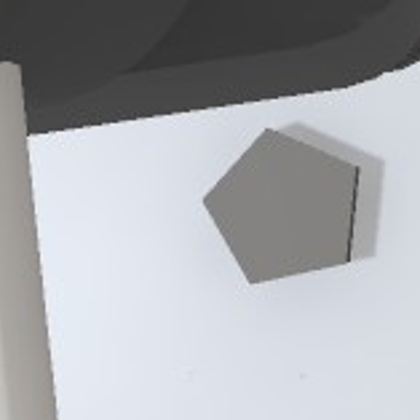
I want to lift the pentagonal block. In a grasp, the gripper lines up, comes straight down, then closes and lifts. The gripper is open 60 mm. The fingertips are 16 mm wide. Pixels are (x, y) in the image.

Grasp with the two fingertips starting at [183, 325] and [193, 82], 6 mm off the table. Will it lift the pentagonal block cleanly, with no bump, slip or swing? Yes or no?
No
